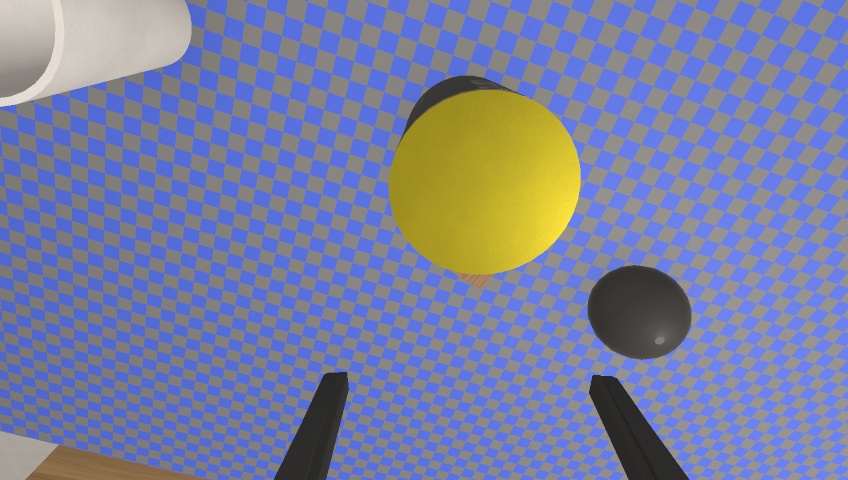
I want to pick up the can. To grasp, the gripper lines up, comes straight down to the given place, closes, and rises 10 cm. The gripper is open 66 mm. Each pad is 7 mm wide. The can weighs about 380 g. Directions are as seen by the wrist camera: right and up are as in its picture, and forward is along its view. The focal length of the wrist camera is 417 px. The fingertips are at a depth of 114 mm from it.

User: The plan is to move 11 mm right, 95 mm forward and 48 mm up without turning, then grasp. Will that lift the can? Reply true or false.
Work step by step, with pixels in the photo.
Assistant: Open fingertips: [403, 221] and [535, 221]
Their height above the table: 71 mm
Way in: clear.
The fingers overlap it by 39 mm from their tips.
They meet a corner or a slope.
That's too steep for friction to hold.
Answer: false

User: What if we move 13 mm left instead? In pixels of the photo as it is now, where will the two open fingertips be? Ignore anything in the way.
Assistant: [300, 380] and [541, 383]

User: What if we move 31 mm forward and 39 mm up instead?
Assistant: [364, 237] and [554, 238]
